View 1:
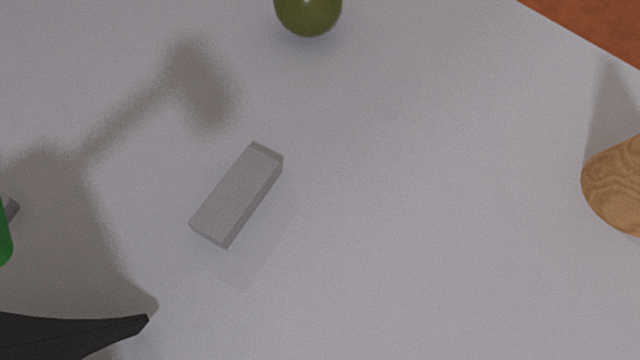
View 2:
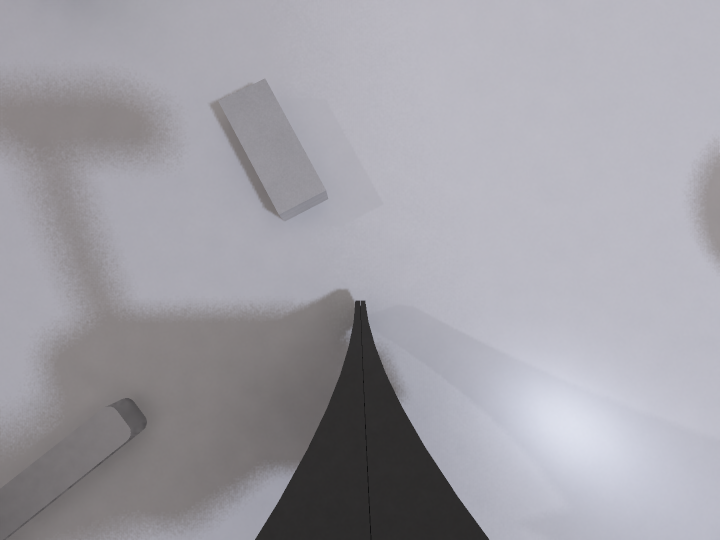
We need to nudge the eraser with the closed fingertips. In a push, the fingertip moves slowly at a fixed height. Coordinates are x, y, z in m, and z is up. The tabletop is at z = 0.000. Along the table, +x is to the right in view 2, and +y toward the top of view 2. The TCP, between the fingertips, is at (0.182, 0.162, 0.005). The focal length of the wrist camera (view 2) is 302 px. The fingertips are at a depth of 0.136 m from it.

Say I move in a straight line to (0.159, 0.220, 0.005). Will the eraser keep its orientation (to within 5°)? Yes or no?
No

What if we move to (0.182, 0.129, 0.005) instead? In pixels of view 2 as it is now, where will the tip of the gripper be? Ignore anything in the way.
(359, 382)

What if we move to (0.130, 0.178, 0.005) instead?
(246, 272)

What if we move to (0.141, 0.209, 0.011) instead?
(268, 201)

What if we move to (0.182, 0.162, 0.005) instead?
(359, 308)
